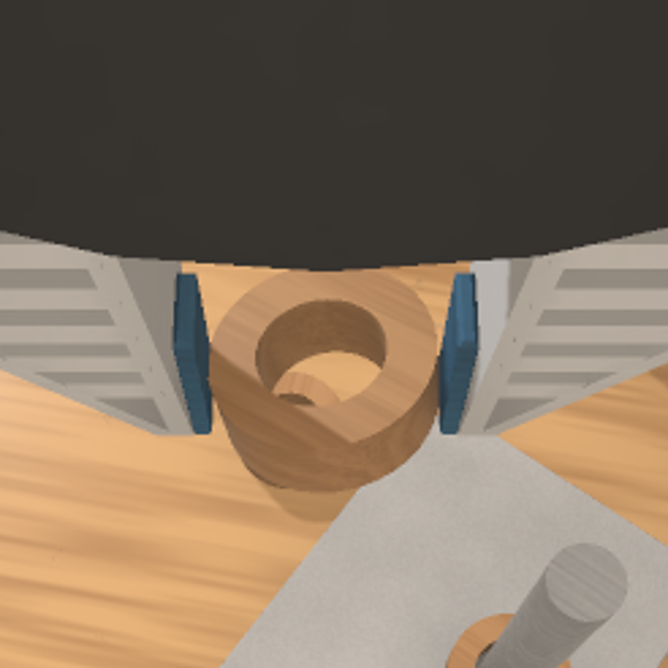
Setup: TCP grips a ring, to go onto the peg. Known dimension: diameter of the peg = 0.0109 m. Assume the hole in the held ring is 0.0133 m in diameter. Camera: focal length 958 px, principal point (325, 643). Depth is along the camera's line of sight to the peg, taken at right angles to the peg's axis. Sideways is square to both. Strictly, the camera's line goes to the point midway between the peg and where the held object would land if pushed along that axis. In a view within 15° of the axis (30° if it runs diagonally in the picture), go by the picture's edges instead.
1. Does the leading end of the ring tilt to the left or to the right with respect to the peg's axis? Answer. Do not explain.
right

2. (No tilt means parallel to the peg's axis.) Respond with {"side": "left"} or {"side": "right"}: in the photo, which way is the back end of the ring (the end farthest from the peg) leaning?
{"side": "left"}

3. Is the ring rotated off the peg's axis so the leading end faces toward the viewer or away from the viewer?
toward

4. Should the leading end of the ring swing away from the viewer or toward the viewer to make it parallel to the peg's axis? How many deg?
away, 5 degrees
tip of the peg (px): (586, 581)
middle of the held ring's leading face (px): (330, 401)
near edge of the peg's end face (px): (574, 618)
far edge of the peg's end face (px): (599, 545)
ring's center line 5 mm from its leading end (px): (324, 371)
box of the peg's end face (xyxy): [545, 543, 627, 621]
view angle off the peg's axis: 24 degrees
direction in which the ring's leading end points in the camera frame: [0.13, 0.39, 0.91]
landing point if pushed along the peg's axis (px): (329, 503)
